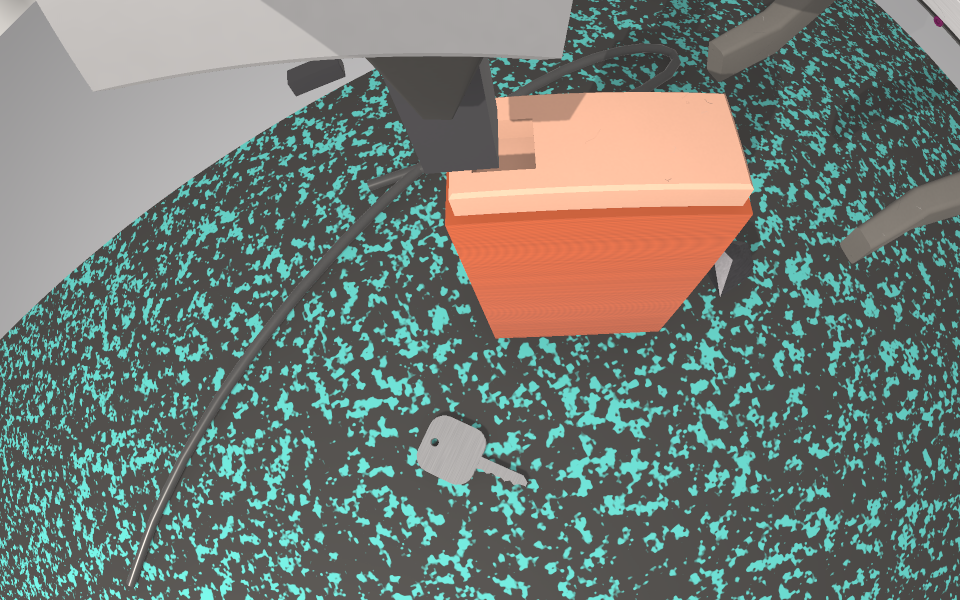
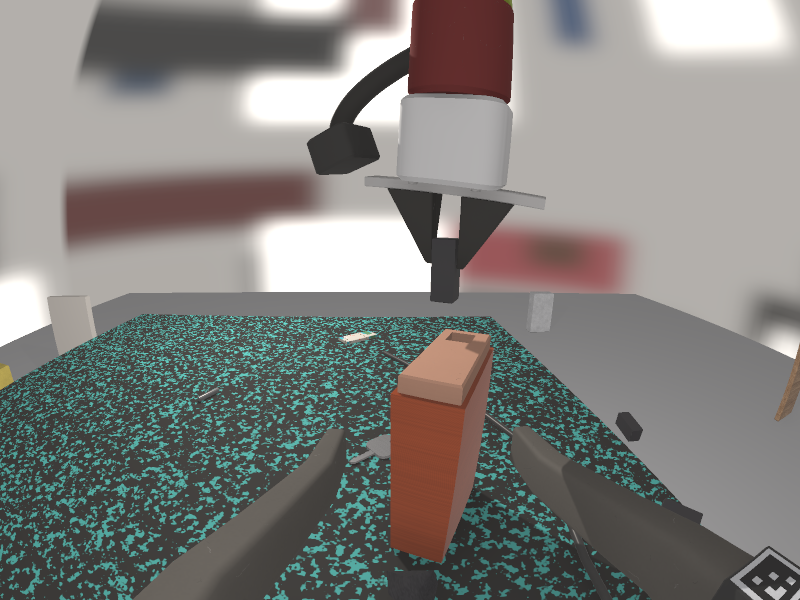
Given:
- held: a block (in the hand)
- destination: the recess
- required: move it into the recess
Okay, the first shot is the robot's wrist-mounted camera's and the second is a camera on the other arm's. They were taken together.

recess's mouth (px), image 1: x=502, y=144
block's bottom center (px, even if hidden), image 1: x=462, y=142
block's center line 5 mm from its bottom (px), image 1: x=458, y=127
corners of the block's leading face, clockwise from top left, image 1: x=431, y=120, x=495, y=114, x=496, y=167, x=428, y=172
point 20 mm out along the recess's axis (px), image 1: x=493, y=90
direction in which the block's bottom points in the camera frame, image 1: [0.13, 0.30, 0.94]
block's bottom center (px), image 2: x=444, y=300
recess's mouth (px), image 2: x=460, y=337
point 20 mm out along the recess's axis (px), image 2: x=463, y=304
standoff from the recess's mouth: 19.9 mm
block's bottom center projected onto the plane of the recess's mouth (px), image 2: x=443, y=331
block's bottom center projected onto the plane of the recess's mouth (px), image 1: x=476, y=192
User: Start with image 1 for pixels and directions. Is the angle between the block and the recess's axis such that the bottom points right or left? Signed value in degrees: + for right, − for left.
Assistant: 0
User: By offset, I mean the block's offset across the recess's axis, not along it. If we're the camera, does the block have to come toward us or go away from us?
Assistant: away from us
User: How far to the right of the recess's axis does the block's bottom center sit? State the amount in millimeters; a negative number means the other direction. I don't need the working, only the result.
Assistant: -8.4
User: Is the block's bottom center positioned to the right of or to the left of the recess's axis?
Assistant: left
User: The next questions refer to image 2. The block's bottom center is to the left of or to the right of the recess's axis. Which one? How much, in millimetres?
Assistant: 11.2 mm left
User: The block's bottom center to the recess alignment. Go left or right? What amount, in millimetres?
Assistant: 11.2 mm right
